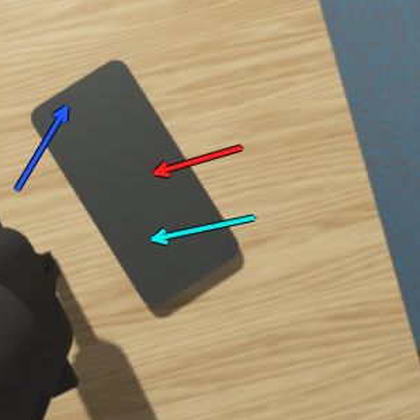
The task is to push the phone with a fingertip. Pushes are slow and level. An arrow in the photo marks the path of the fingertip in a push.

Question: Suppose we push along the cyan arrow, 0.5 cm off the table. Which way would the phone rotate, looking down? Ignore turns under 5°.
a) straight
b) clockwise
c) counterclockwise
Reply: b
